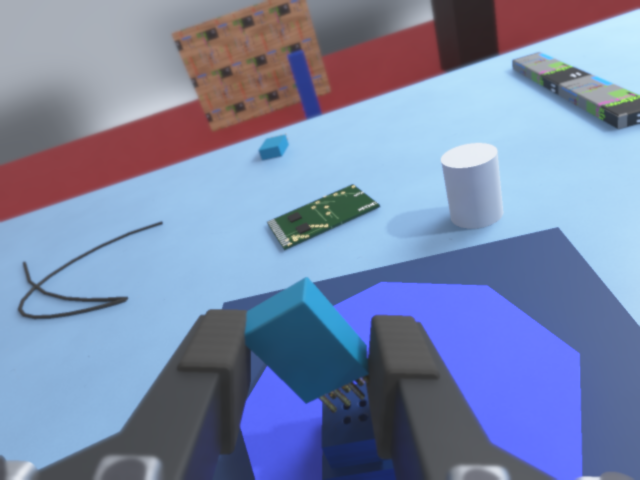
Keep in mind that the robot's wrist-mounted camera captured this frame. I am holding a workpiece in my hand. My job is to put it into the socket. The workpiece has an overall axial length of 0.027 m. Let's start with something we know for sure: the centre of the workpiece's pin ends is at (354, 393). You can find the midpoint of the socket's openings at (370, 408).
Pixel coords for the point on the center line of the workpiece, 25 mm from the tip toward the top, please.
(281, 315)
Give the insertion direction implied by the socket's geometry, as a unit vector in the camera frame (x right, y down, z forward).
[0.28, 0.82, 0.50]
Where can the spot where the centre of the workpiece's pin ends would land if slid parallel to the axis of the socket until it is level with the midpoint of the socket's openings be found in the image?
(358, 403)
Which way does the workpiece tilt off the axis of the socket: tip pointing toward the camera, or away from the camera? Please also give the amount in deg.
Toward, 7.3°
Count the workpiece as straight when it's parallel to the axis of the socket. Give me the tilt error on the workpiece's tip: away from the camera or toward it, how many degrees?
Toward the camera, 7.3°
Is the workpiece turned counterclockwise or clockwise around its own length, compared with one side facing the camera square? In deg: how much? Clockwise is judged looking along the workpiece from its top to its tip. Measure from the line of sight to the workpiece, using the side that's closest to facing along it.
Clockwise, 30.2°
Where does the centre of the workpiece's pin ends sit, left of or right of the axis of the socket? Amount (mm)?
Left, 2.1 mm
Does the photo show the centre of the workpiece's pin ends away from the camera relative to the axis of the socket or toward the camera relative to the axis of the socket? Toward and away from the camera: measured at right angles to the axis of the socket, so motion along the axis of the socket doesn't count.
Away
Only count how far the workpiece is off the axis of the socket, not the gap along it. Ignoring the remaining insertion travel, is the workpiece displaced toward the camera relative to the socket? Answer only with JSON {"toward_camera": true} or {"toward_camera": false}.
{"toward_camera": false}
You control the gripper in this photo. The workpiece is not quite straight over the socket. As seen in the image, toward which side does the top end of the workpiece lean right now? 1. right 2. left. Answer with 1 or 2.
2
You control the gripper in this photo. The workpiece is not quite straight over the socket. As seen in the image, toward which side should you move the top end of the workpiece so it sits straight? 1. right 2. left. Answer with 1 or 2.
1
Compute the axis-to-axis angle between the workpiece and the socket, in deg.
19.8°
